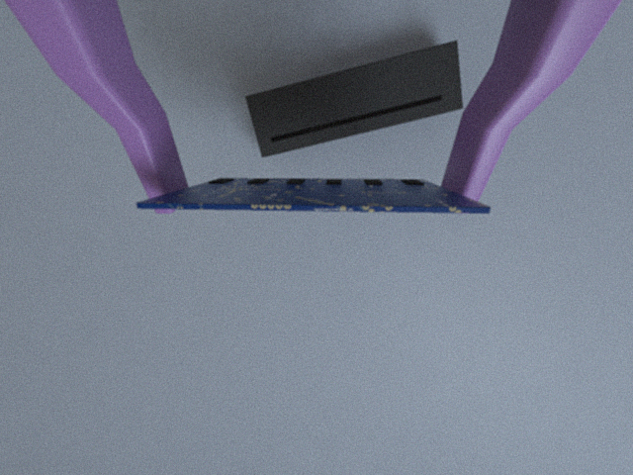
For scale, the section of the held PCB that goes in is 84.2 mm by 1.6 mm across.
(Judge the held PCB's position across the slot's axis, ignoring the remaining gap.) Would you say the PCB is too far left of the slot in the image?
Yes
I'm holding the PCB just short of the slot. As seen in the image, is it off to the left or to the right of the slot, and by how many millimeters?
To the left, 16.1 mm
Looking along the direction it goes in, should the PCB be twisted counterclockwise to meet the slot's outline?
Yes.
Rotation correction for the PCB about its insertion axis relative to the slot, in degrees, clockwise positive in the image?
-13
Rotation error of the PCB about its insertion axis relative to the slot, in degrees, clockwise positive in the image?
+13
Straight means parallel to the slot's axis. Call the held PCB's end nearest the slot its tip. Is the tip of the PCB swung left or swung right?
It's swung right.
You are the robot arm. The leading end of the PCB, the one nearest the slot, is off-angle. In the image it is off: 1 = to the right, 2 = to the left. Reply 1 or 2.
1
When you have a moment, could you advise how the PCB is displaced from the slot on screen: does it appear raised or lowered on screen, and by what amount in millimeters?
Lowered, 26.4 mm
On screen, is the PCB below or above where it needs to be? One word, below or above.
below
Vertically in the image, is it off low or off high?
Low
